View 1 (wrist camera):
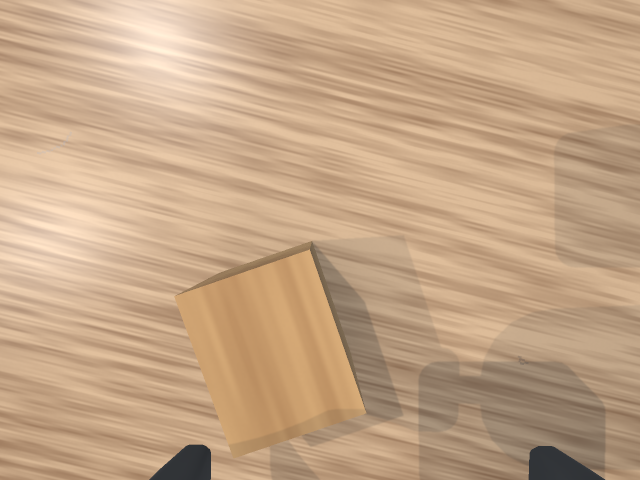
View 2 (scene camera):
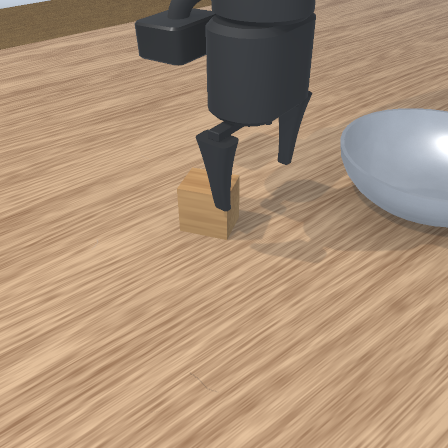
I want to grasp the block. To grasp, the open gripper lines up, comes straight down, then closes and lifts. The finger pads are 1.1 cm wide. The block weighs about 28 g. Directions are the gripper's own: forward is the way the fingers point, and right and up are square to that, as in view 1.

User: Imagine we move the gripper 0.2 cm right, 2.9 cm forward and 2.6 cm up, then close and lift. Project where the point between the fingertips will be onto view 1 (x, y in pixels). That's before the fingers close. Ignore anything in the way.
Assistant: (364, 322)

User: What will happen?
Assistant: A finger hits the block on the way in.
